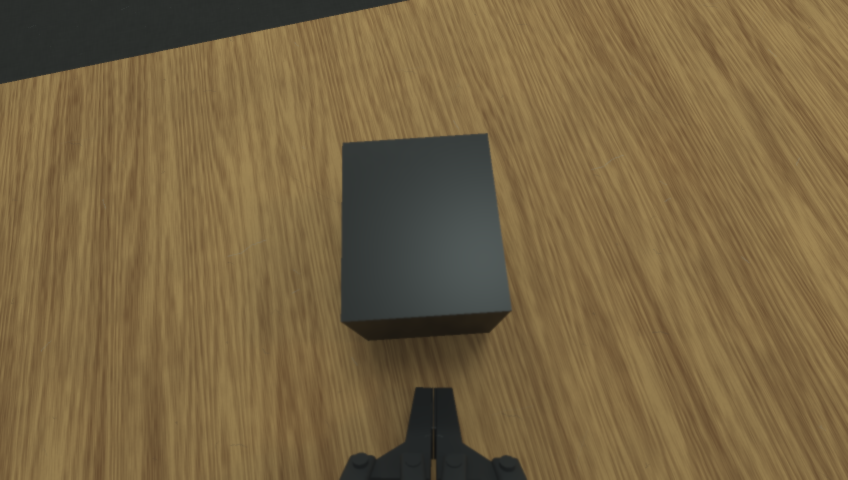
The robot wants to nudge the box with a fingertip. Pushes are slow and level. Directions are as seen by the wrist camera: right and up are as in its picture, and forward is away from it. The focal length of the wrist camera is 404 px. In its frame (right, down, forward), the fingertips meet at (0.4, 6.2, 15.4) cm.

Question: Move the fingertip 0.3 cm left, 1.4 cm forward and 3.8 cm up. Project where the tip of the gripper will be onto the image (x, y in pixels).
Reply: (426, 295)

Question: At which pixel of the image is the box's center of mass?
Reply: (422, 246)

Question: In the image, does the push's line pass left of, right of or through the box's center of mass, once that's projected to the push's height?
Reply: Through it

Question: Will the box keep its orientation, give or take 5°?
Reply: Yes
